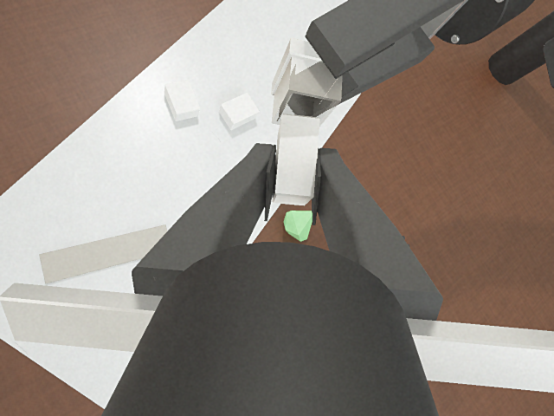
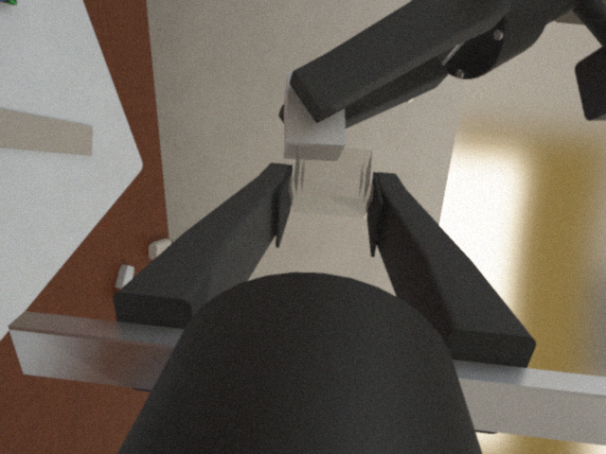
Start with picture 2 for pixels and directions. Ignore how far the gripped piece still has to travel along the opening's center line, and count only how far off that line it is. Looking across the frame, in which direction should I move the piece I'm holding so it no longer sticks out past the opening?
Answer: To the right.
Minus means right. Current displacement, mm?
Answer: 9.6 mm
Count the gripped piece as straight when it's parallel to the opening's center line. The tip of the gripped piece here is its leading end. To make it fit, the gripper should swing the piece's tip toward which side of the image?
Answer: Left
